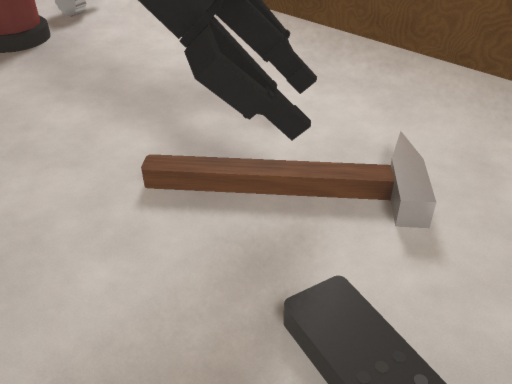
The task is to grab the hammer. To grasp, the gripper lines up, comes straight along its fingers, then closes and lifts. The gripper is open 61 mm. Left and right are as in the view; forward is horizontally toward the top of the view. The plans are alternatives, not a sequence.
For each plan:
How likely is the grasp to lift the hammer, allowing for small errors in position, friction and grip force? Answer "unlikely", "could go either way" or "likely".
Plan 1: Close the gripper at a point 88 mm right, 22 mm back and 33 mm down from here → unlikely
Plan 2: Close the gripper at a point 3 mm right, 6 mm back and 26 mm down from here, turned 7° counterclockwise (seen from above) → unlikely
